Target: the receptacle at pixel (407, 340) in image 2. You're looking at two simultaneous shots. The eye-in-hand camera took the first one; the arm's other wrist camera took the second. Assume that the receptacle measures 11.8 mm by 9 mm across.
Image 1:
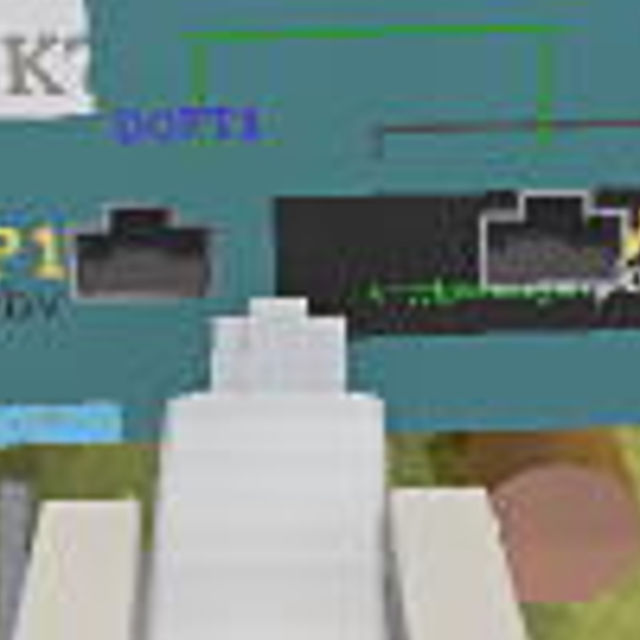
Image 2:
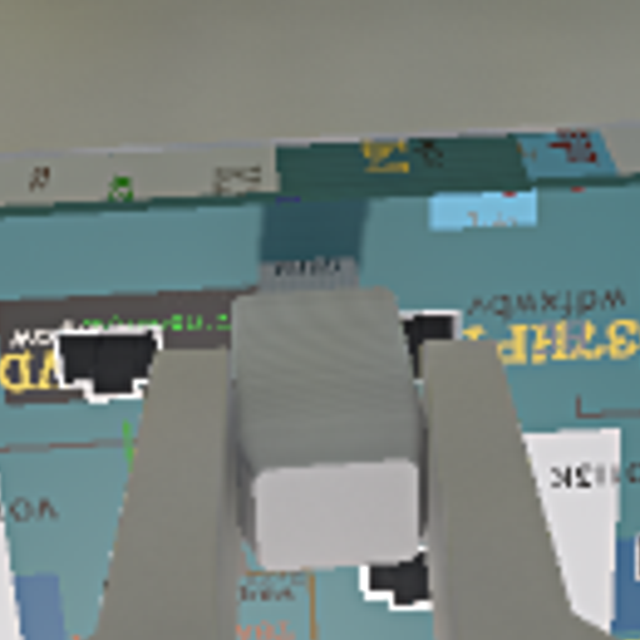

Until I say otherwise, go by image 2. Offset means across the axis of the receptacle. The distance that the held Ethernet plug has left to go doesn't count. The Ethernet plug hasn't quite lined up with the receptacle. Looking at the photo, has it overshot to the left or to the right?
It has overshot to the left.
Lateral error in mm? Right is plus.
-11.4 mm
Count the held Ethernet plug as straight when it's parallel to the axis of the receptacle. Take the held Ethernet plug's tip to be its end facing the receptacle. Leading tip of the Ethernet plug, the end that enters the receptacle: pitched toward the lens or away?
Away
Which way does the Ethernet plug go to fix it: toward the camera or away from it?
Away from the camera, 9.8 mm.
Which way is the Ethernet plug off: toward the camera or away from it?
Toward the camera, 9.8 mm.
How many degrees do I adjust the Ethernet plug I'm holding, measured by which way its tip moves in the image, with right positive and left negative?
2°
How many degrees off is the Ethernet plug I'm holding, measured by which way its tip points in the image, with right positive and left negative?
-2°
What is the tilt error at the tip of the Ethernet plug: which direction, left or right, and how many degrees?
Left, 2°
